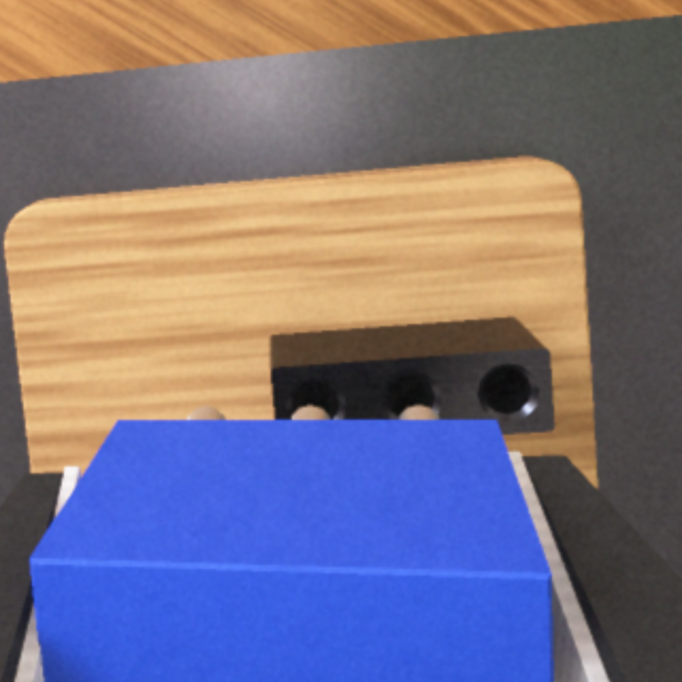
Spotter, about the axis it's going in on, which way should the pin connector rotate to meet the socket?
Counterclockwise

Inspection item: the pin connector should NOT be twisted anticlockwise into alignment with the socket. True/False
False

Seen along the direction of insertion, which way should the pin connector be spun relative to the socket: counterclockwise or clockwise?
It should be spun counterclockwise.

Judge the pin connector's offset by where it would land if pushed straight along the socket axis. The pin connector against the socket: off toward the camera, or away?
toward the camera

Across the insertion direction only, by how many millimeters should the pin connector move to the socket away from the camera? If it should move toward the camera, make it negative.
+5.1 mm

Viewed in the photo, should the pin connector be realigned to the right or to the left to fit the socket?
Right

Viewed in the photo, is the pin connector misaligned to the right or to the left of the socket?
Left

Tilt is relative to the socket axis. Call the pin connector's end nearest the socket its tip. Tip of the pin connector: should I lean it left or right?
Left.

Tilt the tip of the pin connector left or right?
Left

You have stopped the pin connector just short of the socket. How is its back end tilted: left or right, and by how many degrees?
Left, 6.1°
